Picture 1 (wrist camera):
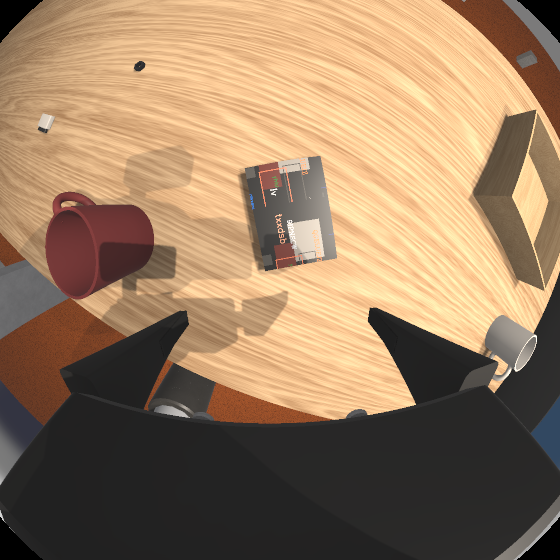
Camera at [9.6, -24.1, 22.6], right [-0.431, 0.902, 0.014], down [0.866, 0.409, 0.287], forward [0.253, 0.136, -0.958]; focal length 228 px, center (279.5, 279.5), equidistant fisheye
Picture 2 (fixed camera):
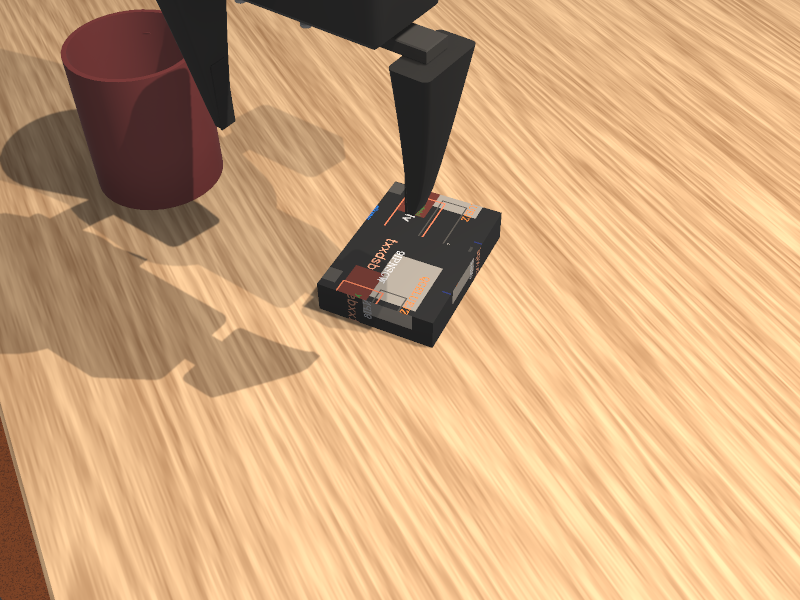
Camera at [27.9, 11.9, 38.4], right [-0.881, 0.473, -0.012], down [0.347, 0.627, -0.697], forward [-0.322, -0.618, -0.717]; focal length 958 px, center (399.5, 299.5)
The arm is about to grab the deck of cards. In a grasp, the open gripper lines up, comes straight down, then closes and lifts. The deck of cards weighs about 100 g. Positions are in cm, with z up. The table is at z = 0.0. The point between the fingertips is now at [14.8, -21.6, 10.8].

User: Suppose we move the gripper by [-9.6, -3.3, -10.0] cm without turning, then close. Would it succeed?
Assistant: Yes
